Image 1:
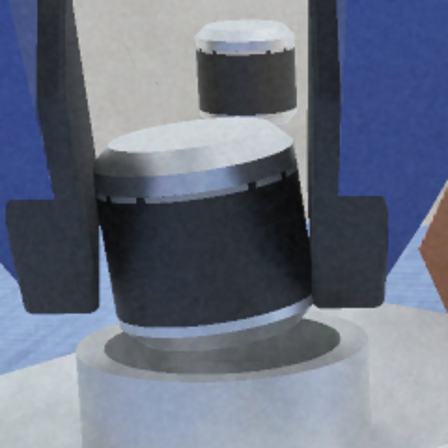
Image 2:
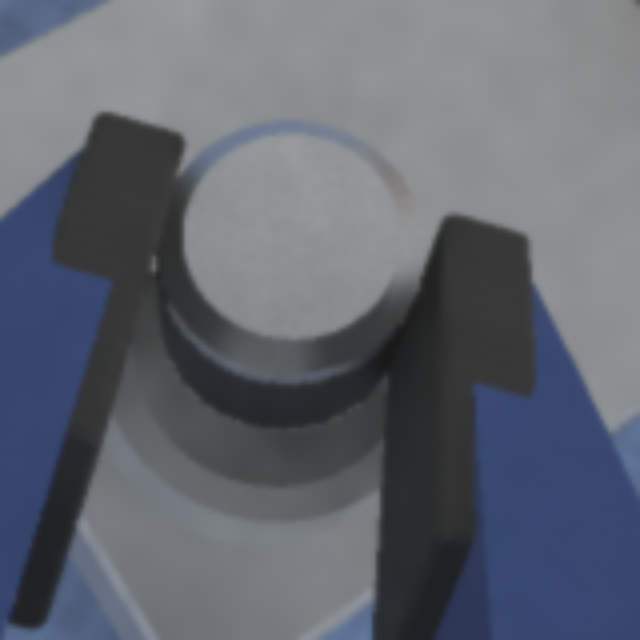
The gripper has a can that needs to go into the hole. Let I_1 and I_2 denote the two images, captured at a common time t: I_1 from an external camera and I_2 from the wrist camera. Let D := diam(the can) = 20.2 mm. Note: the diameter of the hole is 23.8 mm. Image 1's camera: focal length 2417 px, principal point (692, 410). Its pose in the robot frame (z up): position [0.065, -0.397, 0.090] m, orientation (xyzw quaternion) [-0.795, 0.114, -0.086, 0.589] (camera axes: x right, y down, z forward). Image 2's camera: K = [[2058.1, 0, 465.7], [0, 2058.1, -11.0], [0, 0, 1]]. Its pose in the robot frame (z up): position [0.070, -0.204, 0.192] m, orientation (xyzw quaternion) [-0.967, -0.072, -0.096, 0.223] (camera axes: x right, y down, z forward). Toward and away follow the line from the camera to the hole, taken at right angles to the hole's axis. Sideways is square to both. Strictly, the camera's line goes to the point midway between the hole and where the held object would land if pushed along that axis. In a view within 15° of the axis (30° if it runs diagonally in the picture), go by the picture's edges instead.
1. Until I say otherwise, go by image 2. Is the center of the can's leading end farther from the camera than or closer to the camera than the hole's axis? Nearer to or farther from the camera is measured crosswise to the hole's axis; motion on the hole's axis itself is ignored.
Farther
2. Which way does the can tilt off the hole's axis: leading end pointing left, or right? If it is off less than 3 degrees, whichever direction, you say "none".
Right
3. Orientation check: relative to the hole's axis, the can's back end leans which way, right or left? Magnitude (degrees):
6 degrees left
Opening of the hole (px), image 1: (223, 342)
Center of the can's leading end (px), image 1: (221, 328)
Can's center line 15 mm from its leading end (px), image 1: (198, 185)
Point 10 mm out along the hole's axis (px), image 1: (218, 246)
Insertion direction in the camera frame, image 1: [0.00, 0.96, 0.29]
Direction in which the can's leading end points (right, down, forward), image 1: [0.10, 0.95, 0.30]
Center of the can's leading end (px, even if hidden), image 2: (281, 318)
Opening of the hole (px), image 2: (276, 343)
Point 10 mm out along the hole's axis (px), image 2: (293, 309)
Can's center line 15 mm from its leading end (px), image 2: (289, 257)
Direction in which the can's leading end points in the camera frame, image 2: [-0.12, 0.45, 0.88]
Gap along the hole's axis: 1.0 mm
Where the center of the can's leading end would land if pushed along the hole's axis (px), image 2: (280, 321)
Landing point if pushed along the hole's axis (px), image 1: (222, 337)
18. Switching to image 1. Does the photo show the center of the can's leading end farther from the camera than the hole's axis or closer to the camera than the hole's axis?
Farther
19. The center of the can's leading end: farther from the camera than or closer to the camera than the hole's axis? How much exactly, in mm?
1.9 mm farther
